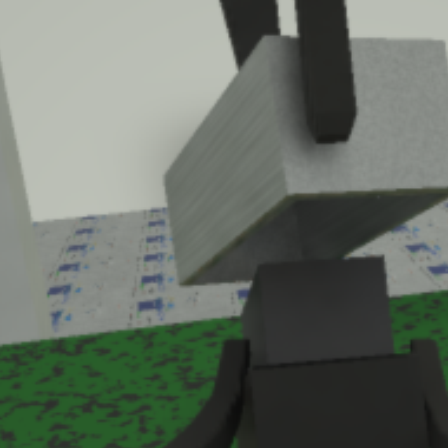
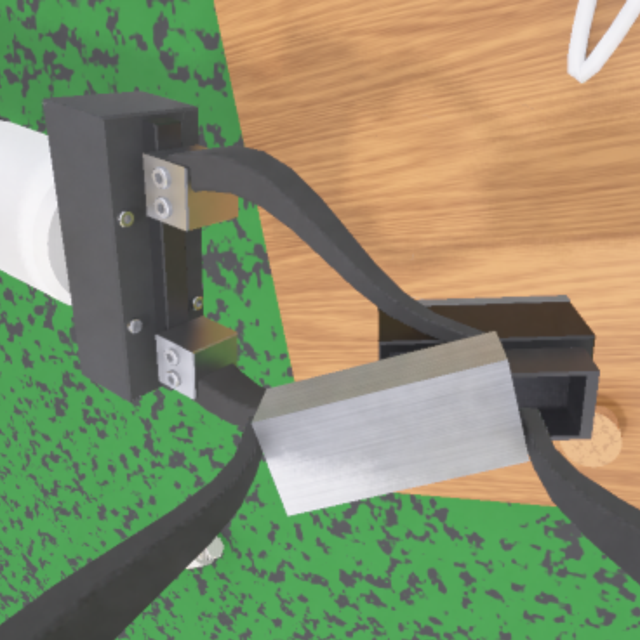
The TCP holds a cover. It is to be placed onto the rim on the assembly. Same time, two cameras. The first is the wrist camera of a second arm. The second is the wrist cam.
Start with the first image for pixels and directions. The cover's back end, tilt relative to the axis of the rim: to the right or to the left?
Left
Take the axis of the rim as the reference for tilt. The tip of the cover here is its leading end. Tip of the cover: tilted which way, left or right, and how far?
3° to the right
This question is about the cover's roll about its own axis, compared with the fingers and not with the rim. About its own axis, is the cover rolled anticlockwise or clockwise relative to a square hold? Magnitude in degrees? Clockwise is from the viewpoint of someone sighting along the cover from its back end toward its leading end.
Anticlockwise, 14°
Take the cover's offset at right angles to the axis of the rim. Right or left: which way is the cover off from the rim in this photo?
It's off to the right.
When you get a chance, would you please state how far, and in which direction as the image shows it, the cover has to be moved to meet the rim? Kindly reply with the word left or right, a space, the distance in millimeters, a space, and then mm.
left 0.6 mm
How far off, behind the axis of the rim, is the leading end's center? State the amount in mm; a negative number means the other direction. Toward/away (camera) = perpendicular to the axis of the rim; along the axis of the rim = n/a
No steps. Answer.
-23.0
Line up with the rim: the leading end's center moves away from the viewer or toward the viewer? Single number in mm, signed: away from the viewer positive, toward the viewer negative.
23.0
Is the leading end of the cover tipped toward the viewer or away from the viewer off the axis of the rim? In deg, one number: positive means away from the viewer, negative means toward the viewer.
1
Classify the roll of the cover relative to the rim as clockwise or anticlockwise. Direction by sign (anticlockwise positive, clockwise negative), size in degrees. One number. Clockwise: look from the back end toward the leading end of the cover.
14
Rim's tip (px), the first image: (302, 289)
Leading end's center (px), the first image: (301, 245)
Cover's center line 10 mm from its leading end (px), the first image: (291, 174)
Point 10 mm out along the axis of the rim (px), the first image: (296, 228)
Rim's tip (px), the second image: (492, 408)
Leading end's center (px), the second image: (391, 405)
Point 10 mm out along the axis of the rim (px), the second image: (499, 430)
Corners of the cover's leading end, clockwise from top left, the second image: (266, 388), (495, 330), (515, 423), (298, 473)
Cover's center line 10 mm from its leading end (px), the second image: (391, 425)
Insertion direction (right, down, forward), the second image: [0.01, -0.46, 0.89]
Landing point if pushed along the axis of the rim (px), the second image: (391, 401)
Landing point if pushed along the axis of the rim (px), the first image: (303, 261)
